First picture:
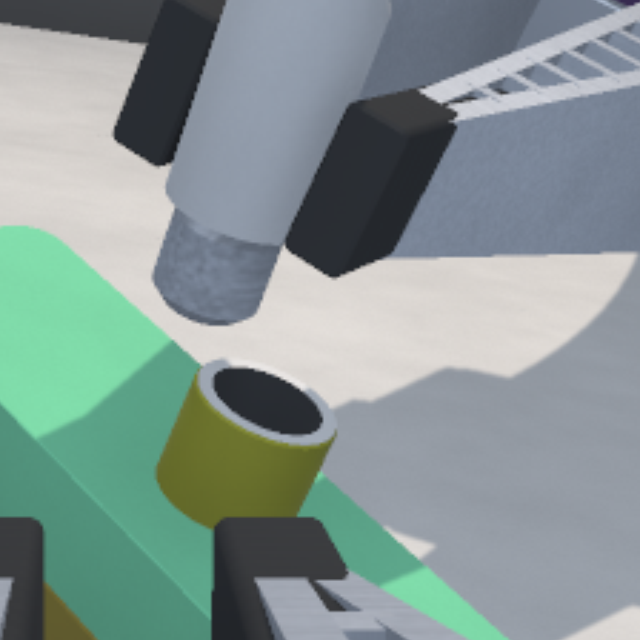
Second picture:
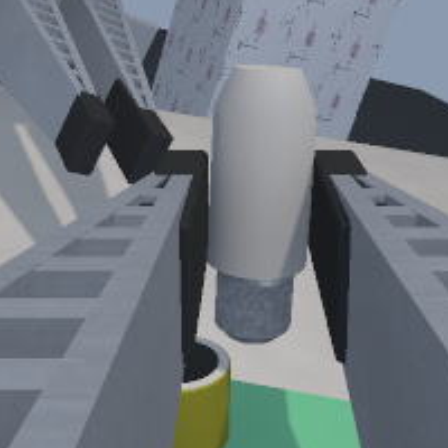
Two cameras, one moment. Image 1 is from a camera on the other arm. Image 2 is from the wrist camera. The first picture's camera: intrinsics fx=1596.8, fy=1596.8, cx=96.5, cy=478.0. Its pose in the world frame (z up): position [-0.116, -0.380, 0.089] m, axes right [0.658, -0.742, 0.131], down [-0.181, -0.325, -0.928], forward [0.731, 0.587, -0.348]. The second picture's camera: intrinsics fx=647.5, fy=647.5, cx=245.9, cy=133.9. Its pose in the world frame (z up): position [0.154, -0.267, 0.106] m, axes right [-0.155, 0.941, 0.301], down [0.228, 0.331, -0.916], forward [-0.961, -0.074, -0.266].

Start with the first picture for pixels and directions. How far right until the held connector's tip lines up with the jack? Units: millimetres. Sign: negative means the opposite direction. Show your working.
Tip at (200, 305), jack at (267, 400)
Gap along the axis ≈ 6.3 mm
Pushed straight in, it lands at (183, 346)
Its miss has a component of 98.9 px left
Scale that way ≈ 7.81 px/mm
Offset = 98.9 / 7.81 = 12.7 mm
Answer: +12.7
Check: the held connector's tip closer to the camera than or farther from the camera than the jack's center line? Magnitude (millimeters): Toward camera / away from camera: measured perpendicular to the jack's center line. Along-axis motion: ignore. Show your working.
The first picture: tip at (200, 305), jack at (267, 400)
The second picture: tip at (251, 331), jack at (179, 360)
Let g be the gap along the axis, d the offset away from the first picture's camera, and s the offset to the right in the first picture
s ≈ -12.7 mm
In the first picture it looks 7.5 mm out along the axis: 0.89 g + 0.45 d + 0.02 s = 7.5
In the second picture it looks 4.8 mm out along the axis: 0.86 g - 0.49 d - 0.13 s = 4.8
Solving: g = 6.3 mm, d = 4.7 mm
Answer: 4.7 mm farther
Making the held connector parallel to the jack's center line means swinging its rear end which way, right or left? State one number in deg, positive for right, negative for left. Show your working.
Tip at (200, 305)
30 mm back along its center line: (279, 86)
If it were straight, that would be at (289, 89)
The difference has a component of 9.9 px left
At about 8.5 px/mm, that's 9.9 / 8.5 = 1.2 mm
Its rear end leans asin(1.2 / 30) = 2° that way, so its tip points right
Answer: +2
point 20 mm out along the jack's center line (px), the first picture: (329, 265)
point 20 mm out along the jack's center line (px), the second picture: (179, 260)
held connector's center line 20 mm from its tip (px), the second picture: (258, 228)
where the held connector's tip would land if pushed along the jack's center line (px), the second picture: (250, 361)
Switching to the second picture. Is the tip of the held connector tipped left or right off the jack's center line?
left
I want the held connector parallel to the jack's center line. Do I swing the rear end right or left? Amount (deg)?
2° left
